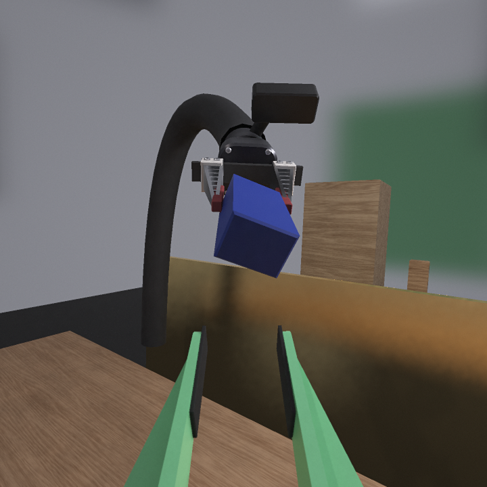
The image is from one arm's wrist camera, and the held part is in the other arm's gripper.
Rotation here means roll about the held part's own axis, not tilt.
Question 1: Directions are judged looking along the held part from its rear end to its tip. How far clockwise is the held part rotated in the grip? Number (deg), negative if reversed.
-20
